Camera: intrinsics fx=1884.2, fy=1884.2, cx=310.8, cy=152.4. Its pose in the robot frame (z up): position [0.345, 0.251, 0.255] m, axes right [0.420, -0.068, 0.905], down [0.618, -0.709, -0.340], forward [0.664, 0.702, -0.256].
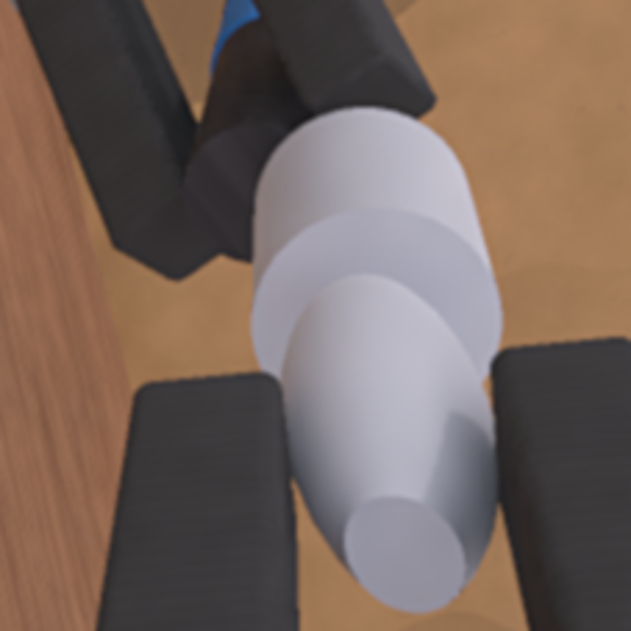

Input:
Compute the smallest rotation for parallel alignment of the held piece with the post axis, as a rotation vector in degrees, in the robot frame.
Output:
[2, -1, 0]

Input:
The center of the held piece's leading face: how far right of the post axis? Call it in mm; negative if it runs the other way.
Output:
9.1

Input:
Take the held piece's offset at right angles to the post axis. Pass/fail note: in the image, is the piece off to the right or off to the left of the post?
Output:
Off to the right

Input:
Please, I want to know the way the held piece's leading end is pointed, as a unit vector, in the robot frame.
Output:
[0.42, 0.89, -0.15]

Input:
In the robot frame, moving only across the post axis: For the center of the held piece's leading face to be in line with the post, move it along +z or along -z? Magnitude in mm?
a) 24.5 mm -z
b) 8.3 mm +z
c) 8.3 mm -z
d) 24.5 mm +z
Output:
c

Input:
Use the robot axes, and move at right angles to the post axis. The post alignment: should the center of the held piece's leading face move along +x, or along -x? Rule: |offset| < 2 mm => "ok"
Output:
-x

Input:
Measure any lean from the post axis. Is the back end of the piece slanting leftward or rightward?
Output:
It slants rightward.

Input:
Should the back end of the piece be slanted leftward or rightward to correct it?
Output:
It should be slanted leftward.

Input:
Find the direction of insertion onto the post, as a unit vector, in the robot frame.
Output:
[0.43, 0.90, -0.10]
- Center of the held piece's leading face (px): x=362, y=209
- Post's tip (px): x=256, y=195
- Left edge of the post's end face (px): x=182, y=189
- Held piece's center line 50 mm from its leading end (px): x=398, y=502
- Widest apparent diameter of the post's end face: 149 px
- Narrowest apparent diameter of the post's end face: 138 px
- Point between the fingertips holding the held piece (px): x=391, y=443
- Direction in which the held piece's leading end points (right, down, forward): [-0.02, -0.32, 0.95]
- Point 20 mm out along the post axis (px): x=242, y=288
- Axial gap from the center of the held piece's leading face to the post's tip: 3.1 mm
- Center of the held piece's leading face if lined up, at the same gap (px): x=254, y=208
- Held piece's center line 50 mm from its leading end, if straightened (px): x=359, y=511
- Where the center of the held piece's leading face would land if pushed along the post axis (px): x=362, y=197
